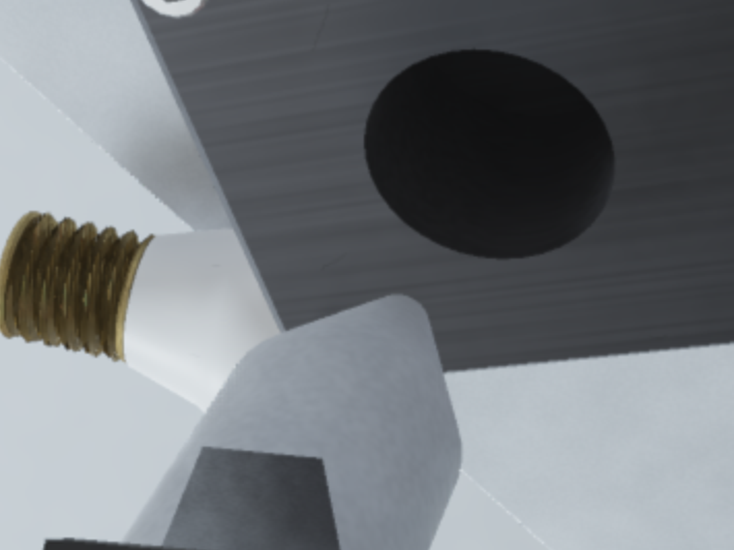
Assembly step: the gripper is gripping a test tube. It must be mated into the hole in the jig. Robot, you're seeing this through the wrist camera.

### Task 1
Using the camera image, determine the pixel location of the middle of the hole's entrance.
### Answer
(488, 158)
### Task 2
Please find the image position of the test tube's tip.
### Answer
(401, 318)
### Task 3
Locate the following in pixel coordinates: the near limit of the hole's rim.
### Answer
(520, 56)
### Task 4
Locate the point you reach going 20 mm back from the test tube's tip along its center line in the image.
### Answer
(325, 463)
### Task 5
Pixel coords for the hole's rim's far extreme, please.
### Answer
(458, 252)
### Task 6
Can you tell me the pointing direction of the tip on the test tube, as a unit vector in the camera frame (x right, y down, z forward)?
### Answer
[0.25, -0.48, 0.84]
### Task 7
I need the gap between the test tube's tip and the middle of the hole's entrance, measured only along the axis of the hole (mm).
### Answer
7.3 mm
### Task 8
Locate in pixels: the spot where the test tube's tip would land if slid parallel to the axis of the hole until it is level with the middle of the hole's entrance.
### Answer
(419, 263)
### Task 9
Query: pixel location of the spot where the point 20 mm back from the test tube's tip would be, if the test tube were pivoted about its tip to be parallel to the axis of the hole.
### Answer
(343, 496)
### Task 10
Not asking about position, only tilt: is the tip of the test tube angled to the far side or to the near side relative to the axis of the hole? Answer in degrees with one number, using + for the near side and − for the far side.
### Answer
-7
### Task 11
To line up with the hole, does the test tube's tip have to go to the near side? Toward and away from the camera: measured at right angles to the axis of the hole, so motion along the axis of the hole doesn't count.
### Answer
Yes
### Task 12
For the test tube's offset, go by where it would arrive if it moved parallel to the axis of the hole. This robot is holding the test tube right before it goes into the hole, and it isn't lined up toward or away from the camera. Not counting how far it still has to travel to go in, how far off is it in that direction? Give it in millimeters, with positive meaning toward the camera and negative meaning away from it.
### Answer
-12.6 mm
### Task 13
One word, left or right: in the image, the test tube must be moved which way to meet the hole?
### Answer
right
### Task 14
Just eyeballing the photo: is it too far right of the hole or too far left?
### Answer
It's too far left.
